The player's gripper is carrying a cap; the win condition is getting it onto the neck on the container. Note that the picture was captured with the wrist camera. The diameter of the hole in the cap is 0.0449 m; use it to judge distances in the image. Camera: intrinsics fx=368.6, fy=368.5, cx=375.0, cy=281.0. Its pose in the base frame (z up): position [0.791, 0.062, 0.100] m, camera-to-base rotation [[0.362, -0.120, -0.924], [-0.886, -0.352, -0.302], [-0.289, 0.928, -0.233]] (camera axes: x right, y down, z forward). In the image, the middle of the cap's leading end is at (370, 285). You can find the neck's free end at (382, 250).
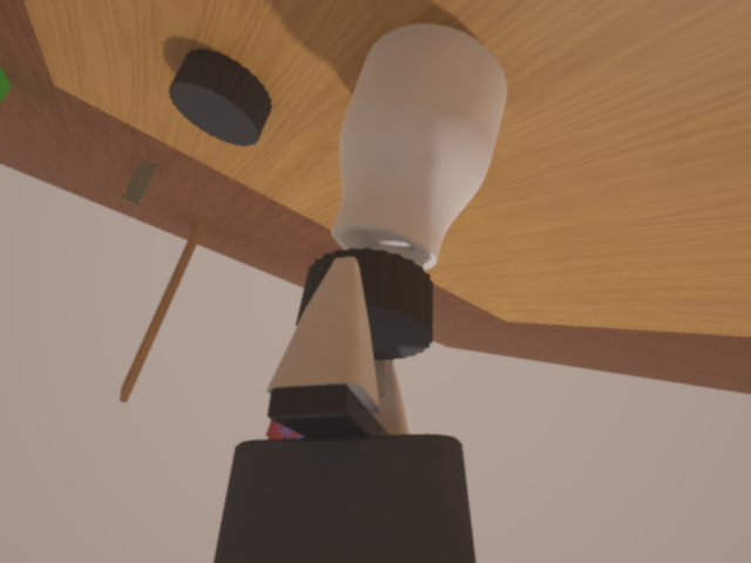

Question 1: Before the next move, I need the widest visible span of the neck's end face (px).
105

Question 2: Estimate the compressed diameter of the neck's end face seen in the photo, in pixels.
33

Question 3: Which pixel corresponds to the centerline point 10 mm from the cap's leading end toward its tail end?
(367, 308)

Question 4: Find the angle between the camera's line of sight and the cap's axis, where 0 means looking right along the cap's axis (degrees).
60

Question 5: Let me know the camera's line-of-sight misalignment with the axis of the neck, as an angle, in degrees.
72

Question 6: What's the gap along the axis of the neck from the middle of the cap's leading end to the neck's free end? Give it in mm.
16.1 mm

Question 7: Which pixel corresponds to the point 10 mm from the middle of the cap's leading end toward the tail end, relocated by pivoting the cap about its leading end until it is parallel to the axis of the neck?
(362, 309)

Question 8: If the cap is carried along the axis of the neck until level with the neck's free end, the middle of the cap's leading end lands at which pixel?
(381, 248)

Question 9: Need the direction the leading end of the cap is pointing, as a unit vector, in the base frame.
[-0.34, 0.06, -0.94]

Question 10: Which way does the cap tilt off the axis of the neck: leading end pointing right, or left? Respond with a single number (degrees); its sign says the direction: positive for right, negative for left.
-9

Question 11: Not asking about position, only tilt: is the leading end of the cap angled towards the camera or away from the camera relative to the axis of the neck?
Away

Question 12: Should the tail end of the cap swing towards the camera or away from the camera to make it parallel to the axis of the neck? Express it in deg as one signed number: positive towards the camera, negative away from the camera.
-18

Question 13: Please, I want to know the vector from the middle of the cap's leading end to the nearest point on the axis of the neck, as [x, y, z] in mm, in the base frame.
[-2.5, -1.4, 0.0]

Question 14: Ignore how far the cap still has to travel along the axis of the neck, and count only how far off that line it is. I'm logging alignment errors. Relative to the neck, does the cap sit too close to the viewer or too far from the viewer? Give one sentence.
It sits too close to the viewer.

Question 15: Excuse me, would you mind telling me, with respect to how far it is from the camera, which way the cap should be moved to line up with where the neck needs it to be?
Farther from the camera

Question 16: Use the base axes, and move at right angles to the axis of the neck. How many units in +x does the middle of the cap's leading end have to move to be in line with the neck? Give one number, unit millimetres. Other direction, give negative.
-2.5

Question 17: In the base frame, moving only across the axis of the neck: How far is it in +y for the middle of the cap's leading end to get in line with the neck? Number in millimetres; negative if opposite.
-1.4

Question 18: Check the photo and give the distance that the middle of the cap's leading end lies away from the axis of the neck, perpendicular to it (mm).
2.9
